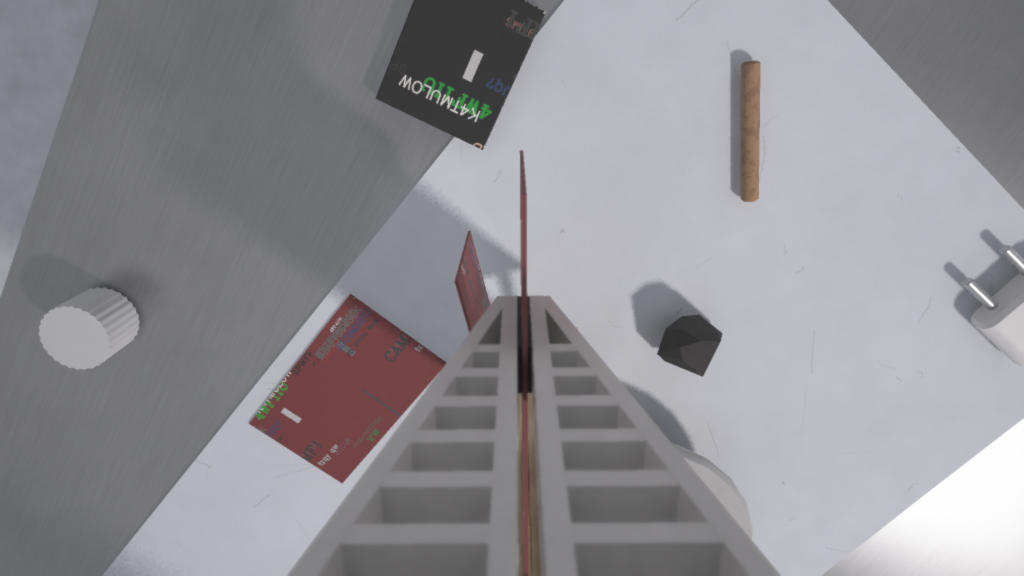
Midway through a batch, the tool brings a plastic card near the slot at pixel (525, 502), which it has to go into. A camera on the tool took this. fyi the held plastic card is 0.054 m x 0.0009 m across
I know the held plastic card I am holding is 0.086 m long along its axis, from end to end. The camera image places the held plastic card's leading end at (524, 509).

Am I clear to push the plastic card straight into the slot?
Not yet. Swing the plastic card's rear end 12.7° left, pivoting on its tip. Shift the plastic card 0.07 cm right and 0.31 cm to the far side. Then guide it straight in.

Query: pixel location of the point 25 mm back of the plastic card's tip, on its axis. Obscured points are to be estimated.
(524, 422)

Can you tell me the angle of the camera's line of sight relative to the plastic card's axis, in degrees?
50.9

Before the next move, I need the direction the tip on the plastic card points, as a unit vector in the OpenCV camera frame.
[0.01, 0.95, 0.32]

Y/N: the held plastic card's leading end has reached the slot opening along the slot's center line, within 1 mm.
Yes

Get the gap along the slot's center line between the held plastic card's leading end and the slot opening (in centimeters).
0.04

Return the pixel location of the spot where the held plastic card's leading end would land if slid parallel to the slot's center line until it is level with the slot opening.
(525, 510)

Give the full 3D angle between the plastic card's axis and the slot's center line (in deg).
12.8
